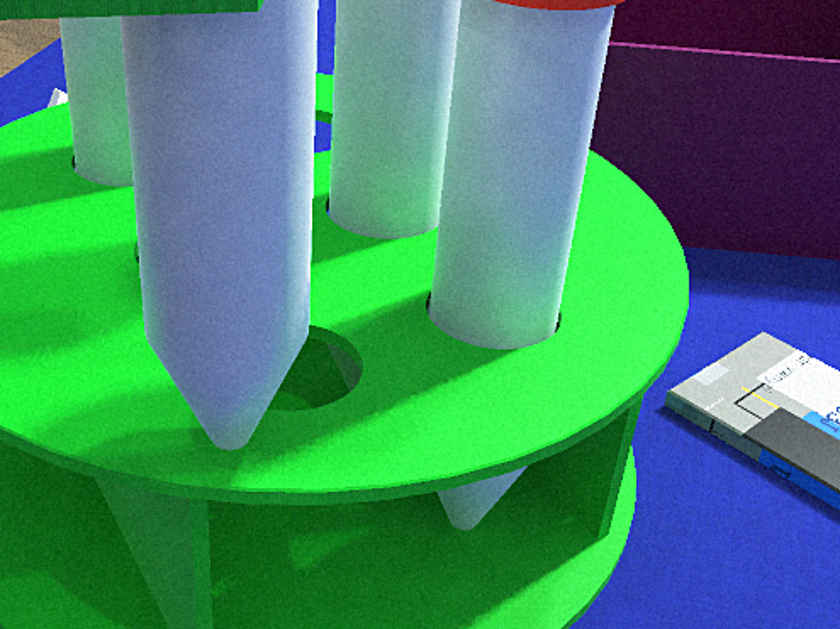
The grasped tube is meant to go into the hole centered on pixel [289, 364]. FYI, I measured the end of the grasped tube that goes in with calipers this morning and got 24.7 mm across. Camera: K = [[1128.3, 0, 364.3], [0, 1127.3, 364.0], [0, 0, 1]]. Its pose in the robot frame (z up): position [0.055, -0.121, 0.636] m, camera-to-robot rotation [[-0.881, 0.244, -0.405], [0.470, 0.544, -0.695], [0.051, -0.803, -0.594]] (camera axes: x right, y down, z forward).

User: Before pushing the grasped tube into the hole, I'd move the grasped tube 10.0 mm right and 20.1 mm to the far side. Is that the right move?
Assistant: Yes. It's already straight, so go ahead.

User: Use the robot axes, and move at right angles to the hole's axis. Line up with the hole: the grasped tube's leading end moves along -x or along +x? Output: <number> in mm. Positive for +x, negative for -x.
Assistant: -17.3

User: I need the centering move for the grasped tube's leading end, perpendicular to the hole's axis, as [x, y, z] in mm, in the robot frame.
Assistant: [-17.3, -14.4, 0.0]

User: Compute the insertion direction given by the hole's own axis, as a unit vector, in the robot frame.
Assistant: [0.00, 0.00, -1.00]

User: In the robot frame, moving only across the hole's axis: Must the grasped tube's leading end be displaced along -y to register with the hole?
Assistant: yes
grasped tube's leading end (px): (230, 437)
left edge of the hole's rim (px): (214, 364)
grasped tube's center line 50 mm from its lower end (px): (223, 157)
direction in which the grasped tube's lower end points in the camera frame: [-0.05, 0.80, 0.59]
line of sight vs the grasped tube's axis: 50 degrees
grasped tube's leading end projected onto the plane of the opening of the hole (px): (230, 438)
